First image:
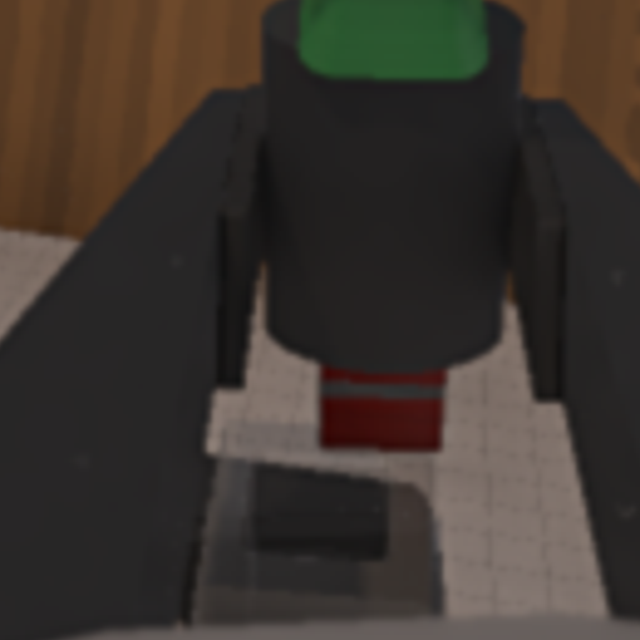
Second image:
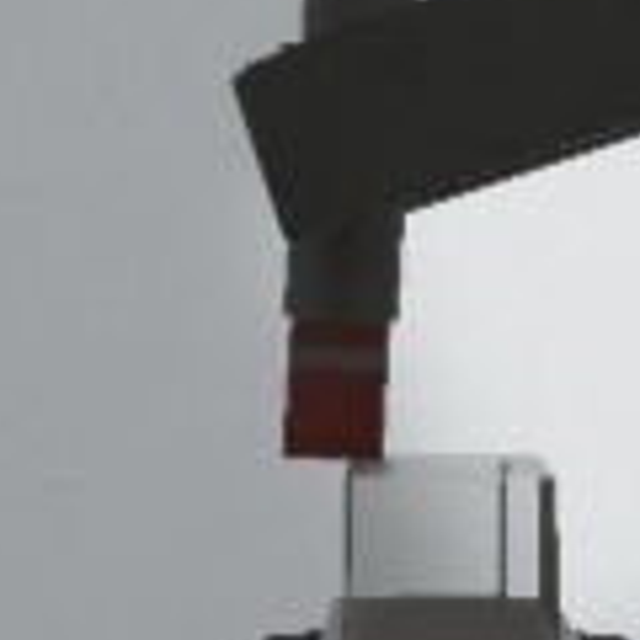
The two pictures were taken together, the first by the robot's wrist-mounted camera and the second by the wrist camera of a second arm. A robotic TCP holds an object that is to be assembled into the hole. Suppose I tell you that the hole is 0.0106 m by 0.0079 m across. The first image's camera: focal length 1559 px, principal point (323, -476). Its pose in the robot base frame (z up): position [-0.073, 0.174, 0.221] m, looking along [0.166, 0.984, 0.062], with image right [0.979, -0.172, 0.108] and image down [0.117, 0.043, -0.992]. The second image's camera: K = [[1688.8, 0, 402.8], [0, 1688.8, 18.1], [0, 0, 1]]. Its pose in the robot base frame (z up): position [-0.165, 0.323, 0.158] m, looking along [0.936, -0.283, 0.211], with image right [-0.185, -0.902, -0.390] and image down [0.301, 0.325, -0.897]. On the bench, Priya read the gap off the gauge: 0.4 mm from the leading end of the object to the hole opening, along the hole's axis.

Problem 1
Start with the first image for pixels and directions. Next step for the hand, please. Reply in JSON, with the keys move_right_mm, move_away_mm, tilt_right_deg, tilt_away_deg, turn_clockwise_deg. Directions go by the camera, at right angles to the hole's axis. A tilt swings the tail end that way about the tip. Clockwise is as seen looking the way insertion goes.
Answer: {"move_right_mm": -4.5, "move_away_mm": -8.2, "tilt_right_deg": 0, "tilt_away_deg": 3, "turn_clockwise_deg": 2}
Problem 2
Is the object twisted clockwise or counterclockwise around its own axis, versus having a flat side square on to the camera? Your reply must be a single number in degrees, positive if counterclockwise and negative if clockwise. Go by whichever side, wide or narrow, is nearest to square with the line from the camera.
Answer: 2
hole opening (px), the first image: (321, 504)
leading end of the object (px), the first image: (380, 412)
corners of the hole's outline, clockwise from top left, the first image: (258, 455), (390, 464), (388, 558), (247, 547)
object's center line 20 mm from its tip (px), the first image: (386, 230)
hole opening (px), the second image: (447, 464)
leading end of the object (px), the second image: (332, 453)
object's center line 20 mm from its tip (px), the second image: (349, 181)
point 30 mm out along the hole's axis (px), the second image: (445, 46)
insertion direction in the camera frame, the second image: [0.00, 0.99, -0.16]
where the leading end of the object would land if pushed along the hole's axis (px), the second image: (332, 458)
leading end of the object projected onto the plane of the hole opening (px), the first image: (380, 416)
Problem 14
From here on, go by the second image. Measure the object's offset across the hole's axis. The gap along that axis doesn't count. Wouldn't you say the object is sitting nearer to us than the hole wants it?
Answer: No
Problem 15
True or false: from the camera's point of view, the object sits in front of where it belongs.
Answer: False
